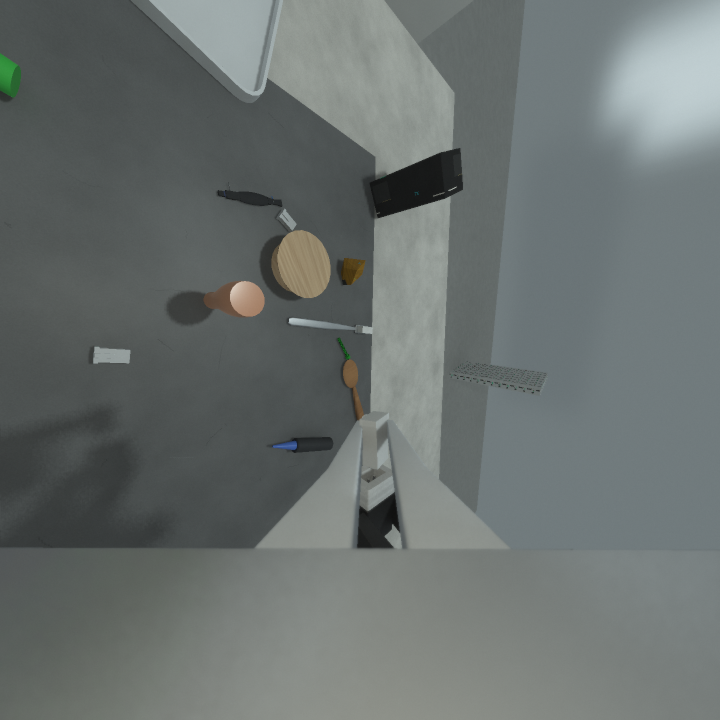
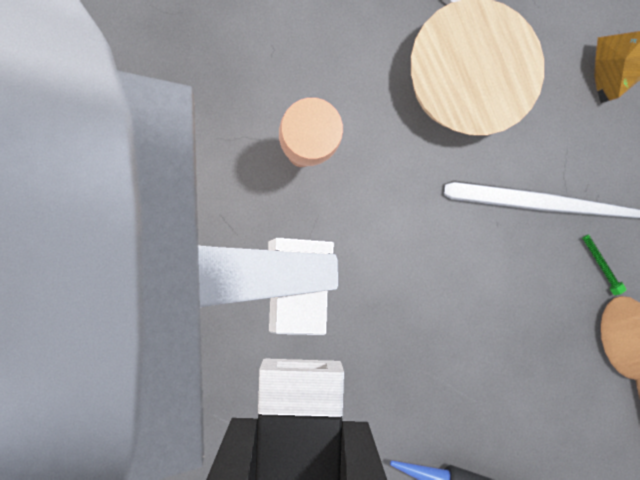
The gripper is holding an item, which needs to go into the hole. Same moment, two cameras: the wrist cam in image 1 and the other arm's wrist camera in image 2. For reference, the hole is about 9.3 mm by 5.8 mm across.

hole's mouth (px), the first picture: (371, 473)
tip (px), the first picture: (375, 462)
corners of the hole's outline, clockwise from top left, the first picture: (356, 475), (374, 465), (386, 472), (368, 483)
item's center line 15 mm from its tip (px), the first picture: (374, 420)
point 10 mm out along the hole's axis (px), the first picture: (372, 447)
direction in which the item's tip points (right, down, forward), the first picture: [0.03, 1.00, 0.08]
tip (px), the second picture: (296, 333)
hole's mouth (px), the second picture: (302, 365)
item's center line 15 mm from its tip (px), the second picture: (300, 250)
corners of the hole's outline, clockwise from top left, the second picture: (277, 361), (326, 363), (327, 369), (275, 367)
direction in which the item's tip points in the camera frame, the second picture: [-0.04, 0.99, -0.12]
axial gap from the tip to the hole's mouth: 6.1 mm
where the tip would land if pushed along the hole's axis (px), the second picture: (295, 367)
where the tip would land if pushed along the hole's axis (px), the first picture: (375, 478)
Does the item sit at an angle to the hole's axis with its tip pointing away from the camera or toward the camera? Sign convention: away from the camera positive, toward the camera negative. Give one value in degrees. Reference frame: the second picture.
-6
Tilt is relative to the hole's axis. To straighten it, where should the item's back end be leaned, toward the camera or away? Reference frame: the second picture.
It should be leaned toward the camera.
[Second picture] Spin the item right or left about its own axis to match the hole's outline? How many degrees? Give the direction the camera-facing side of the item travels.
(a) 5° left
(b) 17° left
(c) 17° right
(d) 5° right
b
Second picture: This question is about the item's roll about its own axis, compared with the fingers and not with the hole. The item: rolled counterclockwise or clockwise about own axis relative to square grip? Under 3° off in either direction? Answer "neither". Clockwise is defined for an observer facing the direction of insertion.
clockwise
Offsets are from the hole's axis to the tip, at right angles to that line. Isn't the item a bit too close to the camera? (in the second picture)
Yes
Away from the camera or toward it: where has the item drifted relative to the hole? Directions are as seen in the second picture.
Toward it
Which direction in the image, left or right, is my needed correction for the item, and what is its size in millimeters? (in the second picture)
Right, 1.1 mm
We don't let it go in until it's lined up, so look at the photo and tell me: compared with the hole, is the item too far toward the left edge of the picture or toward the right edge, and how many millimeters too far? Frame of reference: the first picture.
Toward the right edge, 1.3 mm
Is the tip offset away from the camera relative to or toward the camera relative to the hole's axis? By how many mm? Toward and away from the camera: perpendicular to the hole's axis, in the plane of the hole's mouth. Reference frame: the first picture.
toward, 2.6 mm
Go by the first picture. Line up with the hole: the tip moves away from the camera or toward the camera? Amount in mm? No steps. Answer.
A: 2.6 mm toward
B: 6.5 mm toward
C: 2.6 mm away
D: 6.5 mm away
C
